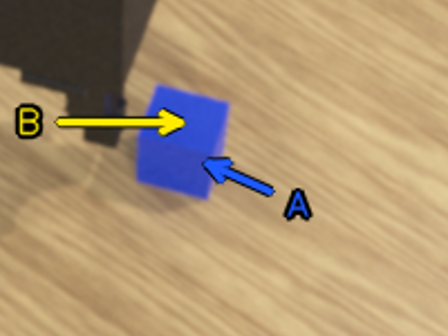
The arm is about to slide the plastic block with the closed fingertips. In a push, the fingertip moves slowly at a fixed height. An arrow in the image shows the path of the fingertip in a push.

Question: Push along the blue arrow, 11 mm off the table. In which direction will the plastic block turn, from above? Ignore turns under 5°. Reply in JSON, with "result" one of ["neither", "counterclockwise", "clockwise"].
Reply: {"result": "neither"}

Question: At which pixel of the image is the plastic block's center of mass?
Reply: [182, 142]

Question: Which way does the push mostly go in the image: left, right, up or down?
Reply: left
